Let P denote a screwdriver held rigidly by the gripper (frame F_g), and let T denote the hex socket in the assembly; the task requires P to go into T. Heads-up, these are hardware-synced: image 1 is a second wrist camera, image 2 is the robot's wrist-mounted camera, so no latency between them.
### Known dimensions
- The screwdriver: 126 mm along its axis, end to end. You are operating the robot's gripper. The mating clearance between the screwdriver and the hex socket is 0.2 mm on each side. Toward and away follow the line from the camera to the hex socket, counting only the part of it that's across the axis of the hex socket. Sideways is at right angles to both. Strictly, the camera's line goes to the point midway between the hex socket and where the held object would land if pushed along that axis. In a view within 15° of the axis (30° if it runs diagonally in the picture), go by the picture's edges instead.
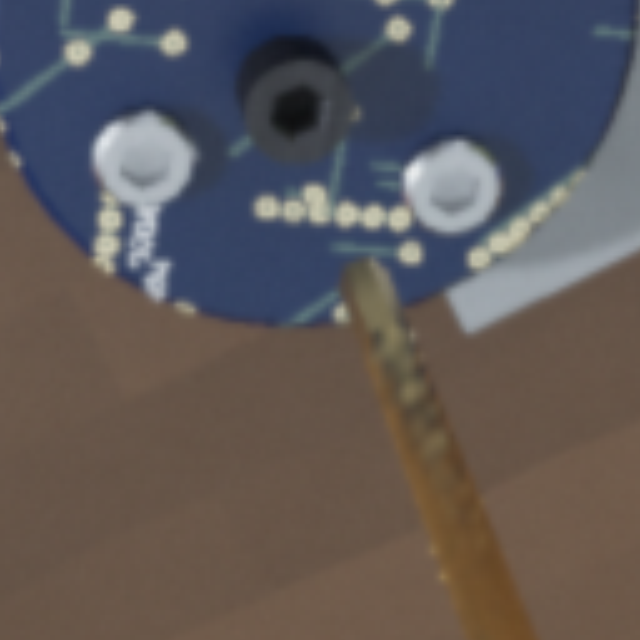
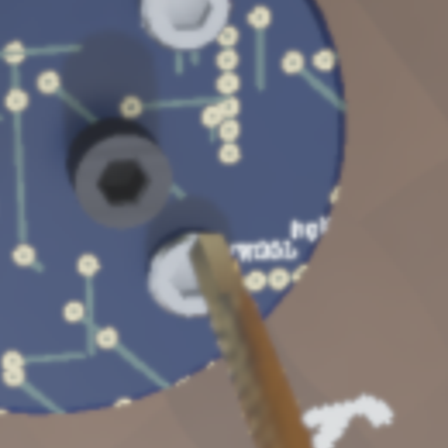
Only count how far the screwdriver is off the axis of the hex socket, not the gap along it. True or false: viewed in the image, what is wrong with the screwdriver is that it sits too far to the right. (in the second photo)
True

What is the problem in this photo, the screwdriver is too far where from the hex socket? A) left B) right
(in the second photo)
B

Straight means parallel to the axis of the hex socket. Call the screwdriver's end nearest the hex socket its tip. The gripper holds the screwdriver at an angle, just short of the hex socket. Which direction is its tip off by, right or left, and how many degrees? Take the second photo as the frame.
Right, 4 degrees
